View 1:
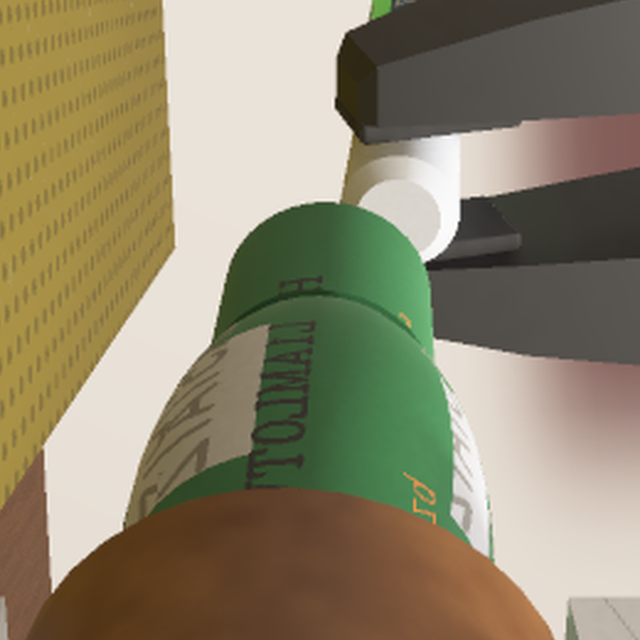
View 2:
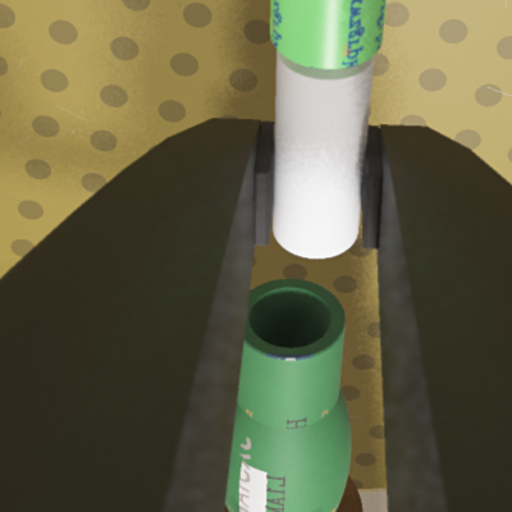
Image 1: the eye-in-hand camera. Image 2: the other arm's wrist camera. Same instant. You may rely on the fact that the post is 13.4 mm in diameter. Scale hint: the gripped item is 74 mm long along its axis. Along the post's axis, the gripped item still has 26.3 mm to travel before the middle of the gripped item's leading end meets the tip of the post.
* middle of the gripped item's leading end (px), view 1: (327, 295)
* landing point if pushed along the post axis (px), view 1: (346, 189)
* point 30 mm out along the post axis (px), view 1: (385, 348)
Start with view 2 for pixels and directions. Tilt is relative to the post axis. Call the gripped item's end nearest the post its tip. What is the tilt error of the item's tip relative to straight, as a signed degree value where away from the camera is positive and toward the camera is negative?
+3°
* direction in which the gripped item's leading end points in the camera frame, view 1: [0.06, -0.30, 0.95]
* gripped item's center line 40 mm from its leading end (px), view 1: (307, 548)
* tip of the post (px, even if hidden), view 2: (315, 235)
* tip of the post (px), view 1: (398, 219)
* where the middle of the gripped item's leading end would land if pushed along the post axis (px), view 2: (294, 209)
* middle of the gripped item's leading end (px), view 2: (290, 316)
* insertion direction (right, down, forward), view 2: [0.08, -0.74, -0.67]
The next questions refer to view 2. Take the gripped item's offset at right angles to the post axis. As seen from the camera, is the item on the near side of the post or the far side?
far
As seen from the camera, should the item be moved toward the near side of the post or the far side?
near
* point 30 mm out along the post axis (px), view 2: (308, 356)
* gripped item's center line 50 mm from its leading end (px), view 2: (282, 487)
